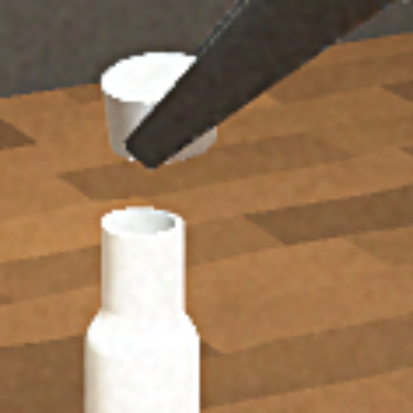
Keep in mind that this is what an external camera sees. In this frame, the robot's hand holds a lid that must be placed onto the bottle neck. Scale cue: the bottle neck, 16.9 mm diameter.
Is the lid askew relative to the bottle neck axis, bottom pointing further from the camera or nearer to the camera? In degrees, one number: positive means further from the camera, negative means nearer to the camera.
9
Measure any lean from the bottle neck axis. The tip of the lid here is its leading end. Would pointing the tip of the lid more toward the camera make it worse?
No
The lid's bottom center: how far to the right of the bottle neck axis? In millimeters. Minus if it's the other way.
4
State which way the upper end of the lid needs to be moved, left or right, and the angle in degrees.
Right, 6 degrees
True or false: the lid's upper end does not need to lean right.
false
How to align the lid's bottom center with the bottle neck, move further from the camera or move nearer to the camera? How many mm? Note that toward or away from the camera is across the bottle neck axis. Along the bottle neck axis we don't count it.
15 mm nearer
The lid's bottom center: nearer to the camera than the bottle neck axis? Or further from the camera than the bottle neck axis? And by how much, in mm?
15 mm further
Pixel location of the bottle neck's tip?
(142,222)
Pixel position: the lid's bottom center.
(163,138)
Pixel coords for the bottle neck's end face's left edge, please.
(101,220)
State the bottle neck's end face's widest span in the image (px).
83
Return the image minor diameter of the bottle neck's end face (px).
29
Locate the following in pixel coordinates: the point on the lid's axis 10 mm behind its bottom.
(158,96)
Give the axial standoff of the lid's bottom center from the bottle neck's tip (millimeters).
13
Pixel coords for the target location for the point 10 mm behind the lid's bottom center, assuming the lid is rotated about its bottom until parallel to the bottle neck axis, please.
(163,93)
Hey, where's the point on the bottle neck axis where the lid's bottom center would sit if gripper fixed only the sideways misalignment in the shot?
(143,161)
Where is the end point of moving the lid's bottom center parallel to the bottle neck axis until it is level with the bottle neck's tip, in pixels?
(162,198)
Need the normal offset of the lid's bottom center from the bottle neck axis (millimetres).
15
